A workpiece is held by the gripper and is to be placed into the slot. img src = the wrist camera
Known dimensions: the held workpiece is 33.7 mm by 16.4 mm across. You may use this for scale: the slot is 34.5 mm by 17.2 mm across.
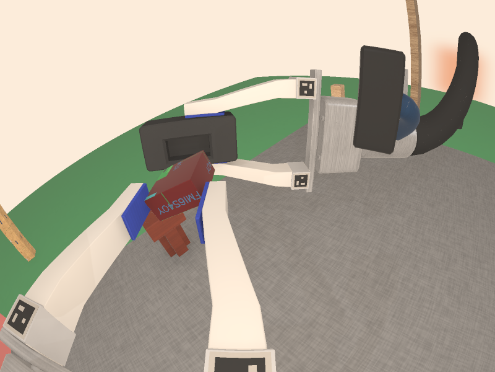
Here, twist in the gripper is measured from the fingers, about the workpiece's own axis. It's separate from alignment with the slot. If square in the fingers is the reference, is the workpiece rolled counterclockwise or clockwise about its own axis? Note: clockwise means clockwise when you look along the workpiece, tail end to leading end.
Counterclockwise
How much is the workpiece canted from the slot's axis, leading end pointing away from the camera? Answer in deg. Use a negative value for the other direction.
-6
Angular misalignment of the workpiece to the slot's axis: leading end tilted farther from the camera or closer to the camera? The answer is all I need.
Closer
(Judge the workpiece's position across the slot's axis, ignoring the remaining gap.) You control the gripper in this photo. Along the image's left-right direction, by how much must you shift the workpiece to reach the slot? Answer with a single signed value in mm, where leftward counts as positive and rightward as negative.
+1.9 mm
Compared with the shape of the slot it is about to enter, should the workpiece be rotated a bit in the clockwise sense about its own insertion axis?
Yes
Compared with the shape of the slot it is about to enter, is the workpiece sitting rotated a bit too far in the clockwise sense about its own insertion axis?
No
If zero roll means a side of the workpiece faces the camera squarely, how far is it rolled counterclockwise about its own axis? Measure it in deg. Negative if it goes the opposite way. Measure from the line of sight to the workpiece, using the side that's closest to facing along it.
-35
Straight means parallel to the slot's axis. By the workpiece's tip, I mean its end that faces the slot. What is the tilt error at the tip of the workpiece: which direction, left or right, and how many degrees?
Right, 11°
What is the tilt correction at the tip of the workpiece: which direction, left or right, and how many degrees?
Left, 11°
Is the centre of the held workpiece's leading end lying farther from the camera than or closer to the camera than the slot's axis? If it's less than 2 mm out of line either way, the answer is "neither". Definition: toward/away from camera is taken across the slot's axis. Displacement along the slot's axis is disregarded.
Farther
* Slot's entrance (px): [188, 149]
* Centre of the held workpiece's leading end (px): [188, 169]
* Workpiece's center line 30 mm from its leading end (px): [177, 193]
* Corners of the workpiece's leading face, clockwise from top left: [163, 169], [203, 149], [215, 169], [176, 187]
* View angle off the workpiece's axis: 31°
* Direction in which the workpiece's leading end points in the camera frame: [0.00, -0.53, 0.85]
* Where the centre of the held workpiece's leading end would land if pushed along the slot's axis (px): [189, 157]
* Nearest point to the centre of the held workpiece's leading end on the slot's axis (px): [186, 160]
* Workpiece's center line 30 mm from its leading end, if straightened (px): [187, 190]
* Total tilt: 13°
